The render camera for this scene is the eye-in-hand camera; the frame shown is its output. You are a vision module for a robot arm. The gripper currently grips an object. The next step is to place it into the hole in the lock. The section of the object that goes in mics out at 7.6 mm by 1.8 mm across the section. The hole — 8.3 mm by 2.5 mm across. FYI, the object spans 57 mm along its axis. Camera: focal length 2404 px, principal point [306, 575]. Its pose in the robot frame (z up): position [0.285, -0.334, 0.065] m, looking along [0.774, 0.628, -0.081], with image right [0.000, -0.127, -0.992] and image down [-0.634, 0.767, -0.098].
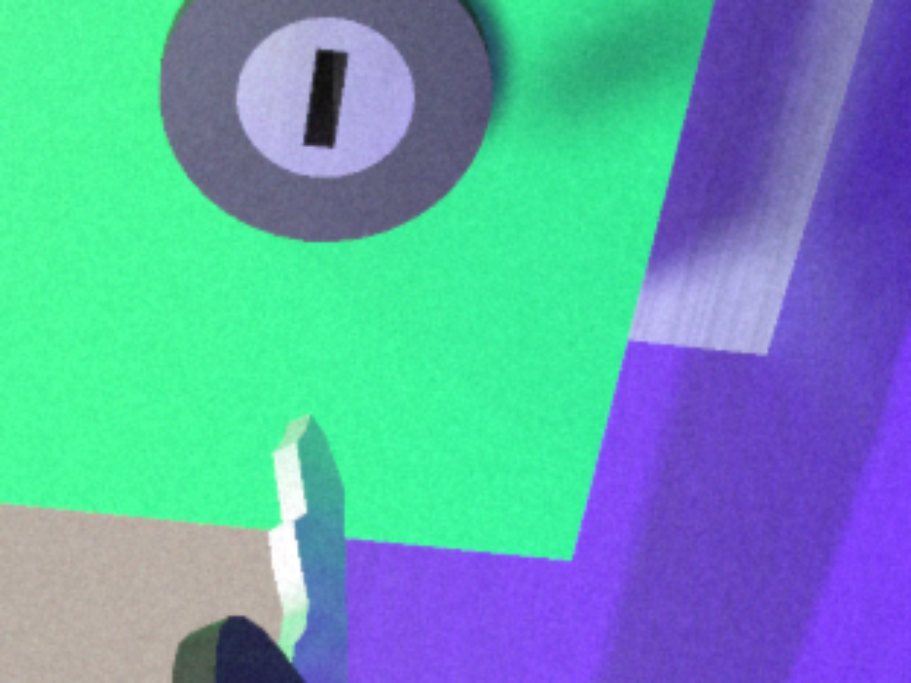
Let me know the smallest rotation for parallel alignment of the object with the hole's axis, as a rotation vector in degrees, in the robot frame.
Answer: [0, 0, 0]

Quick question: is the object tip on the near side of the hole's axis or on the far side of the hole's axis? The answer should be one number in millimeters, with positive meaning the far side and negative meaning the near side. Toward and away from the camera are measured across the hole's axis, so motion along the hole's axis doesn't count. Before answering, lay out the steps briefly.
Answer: Tip at [307, 429], hole at [325, 99]
Gap along the axis ≈ 26.6 mm
Pushed straight in, it lands at [307, 234]
Its miss has a component of 135.2 px to the far side
Scale that way ≈ 11.22 px/mm
Offset = 135.2 / 11.22 = 12.0 mm
So: 12.0

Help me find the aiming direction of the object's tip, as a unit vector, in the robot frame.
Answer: [1.00, 0.00, 0.00]

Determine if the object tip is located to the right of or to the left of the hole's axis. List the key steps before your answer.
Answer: Tip at [307, 429], hole at [325, 99]
Gap along the axis ≈ 26.6 mm
Pushed straight in, it lands at [307, 234]
Its miss has a component of 19.2 px left
Scale that way ≈ 12.75 px/mm
Offset = 19.2 / 12.75 = 1.5 mm
So: Left

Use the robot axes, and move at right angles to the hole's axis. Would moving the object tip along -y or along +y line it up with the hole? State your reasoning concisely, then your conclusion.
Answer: Move right ≈ 1.5 mm, along [0.00, -0.14, -0.99]
Move to the far side ≈ -12.0 mm, along [0.00, 0.99, -0.14]
y: 1.5 × -0.14 + -12.0 × 0.99 = -12.1 mm
So: -y

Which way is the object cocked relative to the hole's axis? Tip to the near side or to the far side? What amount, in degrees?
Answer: 0°

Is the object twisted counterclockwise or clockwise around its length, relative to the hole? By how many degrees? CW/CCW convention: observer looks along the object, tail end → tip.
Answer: Counterclockwise, 36°

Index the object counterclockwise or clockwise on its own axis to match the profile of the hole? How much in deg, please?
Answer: Clockwise, 36°
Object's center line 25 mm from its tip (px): [307, 660]
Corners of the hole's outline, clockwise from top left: [316, 48], [349, 51], [334, 148], [302, 144]
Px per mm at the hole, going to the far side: 11.7
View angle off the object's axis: 36°
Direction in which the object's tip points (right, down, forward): [0.00, -0.63, 0.77]
